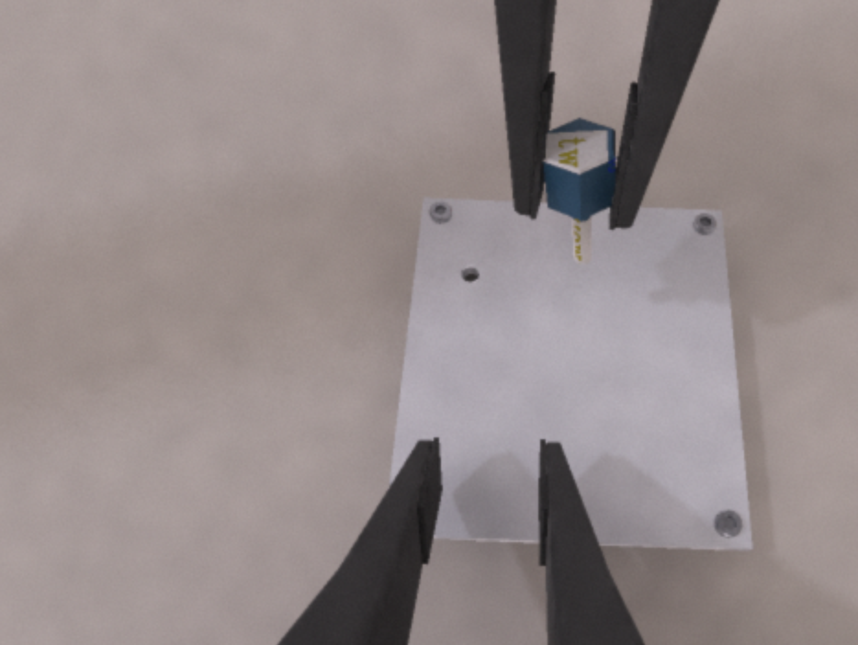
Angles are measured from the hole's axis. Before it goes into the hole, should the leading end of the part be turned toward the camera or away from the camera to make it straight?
away
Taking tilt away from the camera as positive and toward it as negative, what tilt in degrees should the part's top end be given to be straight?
-8°
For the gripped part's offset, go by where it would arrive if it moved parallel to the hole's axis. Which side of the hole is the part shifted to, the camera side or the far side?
The camera side, 9.9 mm.
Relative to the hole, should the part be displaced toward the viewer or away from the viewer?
Away from the viewer
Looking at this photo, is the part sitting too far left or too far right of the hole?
It's sitting too far right.
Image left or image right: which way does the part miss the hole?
Image right
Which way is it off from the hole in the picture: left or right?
Right
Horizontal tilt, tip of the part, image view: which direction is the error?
Right
